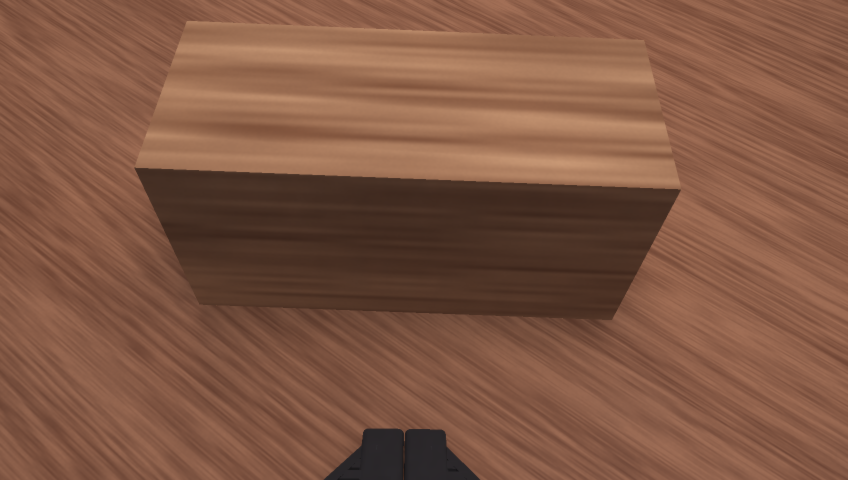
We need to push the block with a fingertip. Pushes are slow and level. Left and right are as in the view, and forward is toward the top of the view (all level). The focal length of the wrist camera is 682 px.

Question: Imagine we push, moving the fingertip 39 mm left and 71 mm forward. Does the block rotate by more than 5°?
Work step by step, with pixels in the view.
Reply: The push goes from (404, 453) to (269, 203).
In the view, it goes mostly up.
The center of mass is at (411, 178). Projected to the push's height, it's at (409, 226).
The push's line passes left of the center of mass.
Pushing up, left of the center of mass, turns it clockwise.
Answer: Yes
